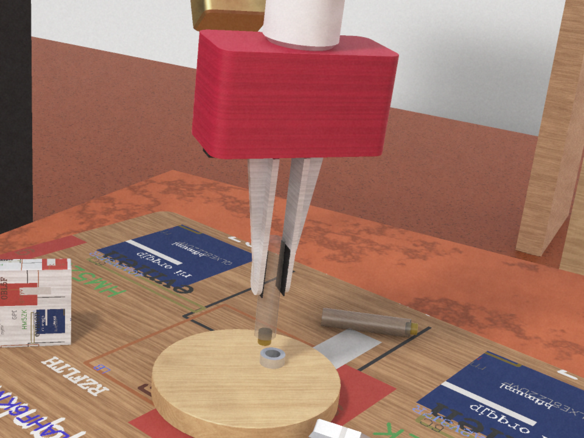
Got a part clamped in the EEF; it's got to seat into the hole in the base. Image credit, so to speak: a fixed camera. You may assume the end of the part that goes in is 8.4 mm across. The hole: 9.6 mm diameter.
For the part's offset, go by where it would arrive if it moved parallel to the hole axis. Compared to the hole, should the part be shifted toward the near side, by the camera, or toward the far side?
Toward the far side, 4 mm.
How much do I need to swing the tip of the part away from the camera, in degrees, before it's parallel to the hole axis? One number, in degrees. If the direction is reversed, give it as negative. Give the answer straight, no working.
0.0
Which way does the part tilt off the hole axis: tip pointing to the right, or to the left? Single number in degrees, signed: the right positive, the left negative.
0.0
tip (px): [264, 342]
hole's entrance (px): [272, 353]
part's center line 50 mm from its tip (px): [271, 267]
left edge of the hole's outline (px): [265, 352]
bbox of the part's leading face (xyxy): [257, 339, 270, 346]
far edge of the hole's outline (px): [273, 349]
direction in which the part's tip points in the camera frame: [-0.10, 0.94, 0.34]
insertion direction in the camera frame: [-0.10, 0.94, 0.34]
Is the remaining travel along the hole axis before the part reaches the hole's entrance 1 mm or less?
no
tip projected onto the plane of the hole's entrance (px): [263, 355]
